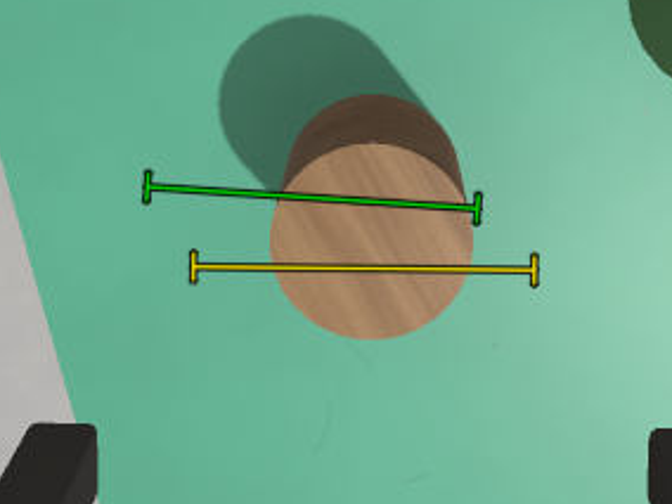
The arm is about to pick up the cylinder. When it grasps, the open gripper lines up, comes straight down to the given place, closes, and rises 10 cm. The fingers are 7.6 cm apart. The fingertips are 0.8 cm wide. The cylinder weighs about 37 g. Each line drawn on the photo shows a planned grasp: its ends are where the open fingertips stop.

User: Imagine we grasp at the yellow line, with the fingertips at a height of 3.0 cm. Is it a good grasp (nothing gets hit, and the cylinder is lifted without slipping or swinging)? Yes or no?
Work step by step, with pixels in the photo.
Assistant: Open fingertips: [193, 266] and [534, 270]
Way in: clear.
The fingers overlap it by 1.4 cm from their tips.
Width at the pads: 4.0 cm
Once gripped, the pads press on it about 15° from head-on.
Weight: about 37 g
Center of mass: [372, 208], 1.1 cm horizontally from the middle of where it's gripped
The pads can hold that.
Answer: Yes
